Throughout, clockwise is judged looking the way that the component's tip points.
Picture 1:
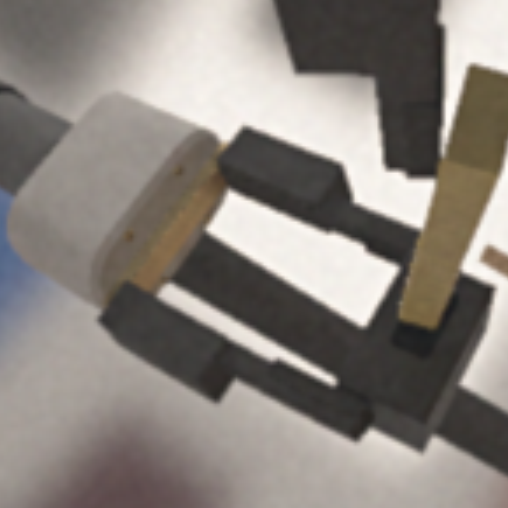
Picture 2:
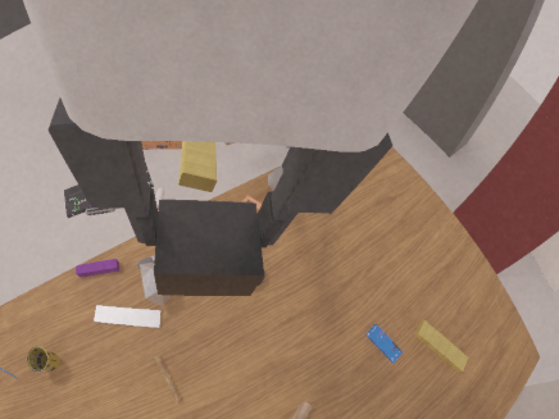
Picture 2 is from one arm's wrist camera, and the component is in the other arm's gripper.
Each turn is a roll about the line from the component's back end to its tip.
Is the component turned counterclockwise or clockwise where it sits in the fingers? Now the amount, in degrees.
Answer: 13° clockwise
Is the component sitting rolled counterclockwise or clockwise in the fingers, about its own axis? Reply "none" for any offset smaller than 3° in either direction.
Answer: Clockwise
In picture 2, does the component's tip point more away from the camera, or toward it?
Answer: Toward
